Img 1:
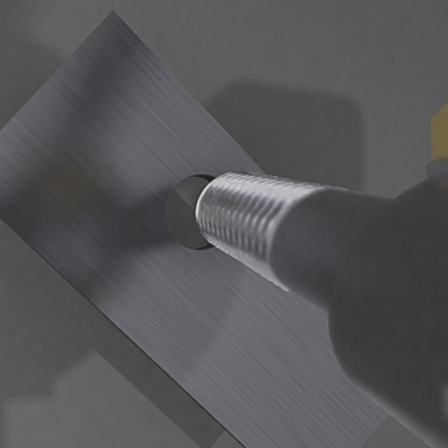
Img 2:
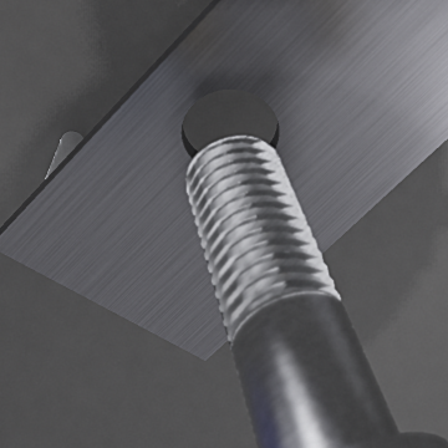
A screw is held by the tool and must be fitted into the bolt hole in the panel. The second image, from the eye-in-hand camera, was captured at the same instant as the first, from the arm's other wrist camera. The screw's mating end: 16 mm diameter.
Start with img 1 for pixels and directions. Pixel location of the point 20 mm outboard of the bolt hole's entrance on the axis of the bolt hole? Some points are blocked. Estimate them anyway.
(252, 208)
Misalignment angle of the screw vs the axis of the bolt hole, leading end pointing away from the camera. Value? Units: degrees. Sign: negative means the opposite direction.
10.7
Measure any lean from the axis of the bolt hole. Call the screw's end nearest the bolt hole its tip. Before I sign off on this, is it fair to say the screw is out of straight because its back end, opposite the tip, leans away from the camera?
No
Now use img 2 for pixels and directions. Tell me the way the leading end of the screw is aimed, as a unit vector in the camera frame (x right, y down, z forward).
[-0.38, -0.60, 0.70]
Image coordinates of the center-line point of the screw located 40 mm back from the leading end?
(303, 371)
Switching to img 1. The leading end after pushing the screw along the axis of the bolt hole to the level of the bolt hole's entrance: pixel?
(200, 212)
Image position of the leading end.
(232, 209)
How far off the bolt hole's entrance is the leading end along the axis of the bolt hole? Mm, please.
13 mm
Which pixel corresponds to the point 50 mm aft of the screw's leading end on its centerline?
(411, 278)
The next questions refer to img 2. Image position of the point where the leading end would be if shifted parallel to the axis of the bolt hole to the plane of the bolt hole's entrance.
(231, 133)
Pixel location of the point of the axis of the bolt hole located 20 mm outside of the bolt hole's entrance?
(234, 191)
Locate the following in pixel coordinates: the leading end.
(232, 170)
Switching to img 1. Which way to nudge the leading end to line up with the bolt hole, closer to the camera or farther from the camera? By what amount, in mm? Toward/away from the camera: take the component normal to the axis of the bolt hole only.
0 mm
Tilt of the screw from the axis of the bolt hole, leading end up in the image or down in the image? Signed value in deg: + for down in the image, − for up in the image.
-10.0
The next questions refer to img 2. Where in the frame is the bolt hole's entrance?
(231, 133)
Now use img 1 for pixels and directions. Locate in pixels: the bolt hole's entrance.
(200, 212)
